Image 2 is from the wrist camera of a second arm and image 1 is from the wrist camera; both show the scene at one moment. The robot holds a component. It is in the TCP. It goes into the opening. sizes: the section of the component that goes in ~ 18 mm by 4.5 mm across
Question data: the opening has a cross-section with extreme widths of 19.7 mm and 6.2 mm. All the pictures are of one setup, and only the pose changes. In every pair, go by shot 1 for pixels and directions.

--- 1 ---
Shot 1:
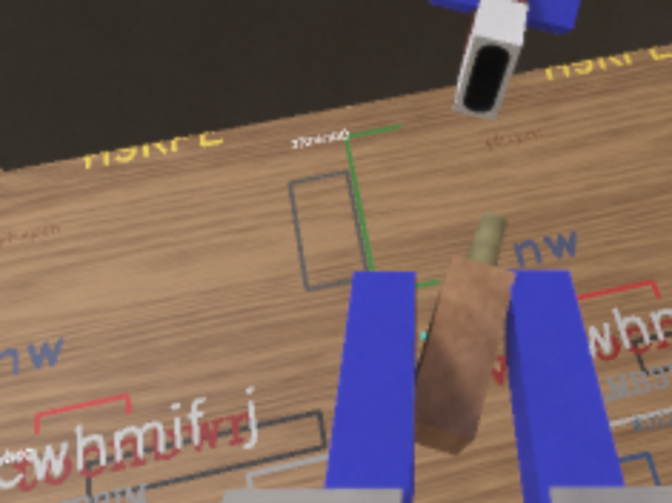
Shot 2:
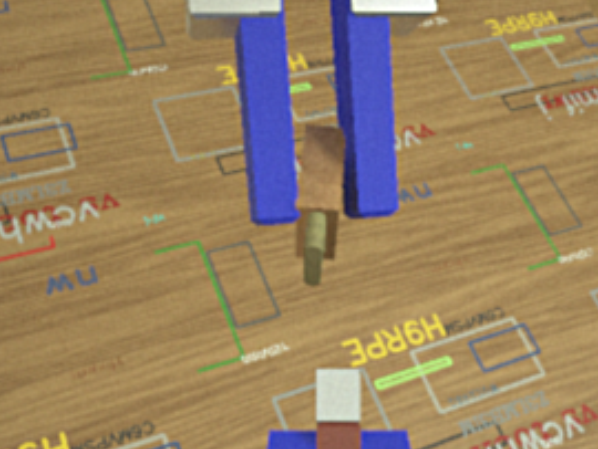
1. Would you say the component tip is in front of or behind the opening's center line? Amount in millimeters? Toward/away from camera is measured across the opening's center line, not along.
behind, 5.1 mm

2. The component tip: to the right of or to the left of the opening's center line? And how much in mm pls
right, 4.8 mm

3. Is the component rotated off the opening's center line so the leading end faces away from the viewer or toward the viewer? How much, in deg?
toward, 9°

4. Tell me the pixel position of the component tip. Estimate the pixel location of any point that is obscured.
(488, 232)

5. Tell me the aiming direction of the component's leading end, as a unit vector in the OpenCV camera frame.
[0.27, -0.87, 0.42]

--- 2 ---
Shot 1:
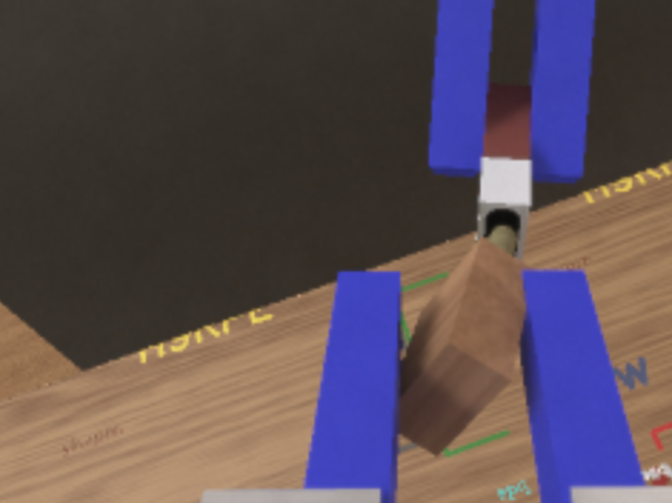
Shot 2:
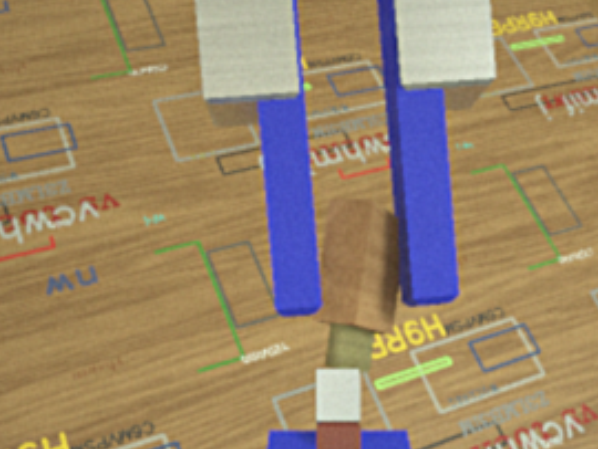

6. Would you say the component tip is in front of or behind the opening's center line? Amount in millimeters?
behind, 0.9 mm

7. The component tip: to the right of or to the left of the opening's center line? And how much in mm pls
left, 2.6 mm

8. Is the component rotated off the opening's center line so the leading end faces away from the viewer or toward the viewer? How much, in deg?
away, 17°

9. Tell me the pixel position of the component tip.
(485, 259)

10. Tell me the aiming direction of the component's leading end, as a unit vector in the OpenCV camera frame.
[0.22, -0.50, 0.84]

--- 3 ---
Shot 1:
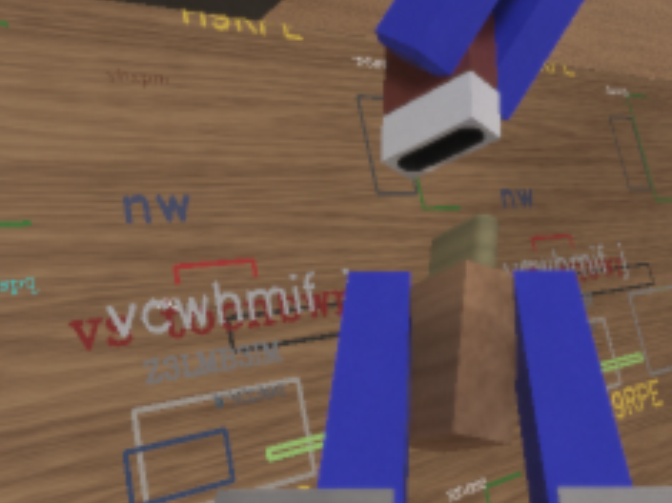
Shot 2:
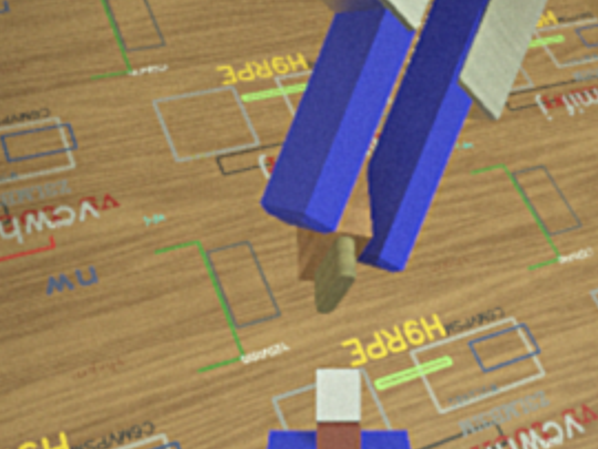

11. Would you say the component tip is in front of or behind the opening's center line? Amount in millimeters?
in front, 2.9 mm

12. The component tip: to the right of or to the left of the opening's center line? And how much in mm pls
right, 4.1 mm

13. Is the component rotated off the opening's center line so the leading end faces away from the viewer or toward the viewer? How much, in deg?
toward, 7°

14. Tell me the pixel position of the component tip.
(464, 229)

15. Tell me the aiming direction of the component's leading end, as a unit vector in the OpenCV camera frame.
[0.09, -0.90, 0.42]
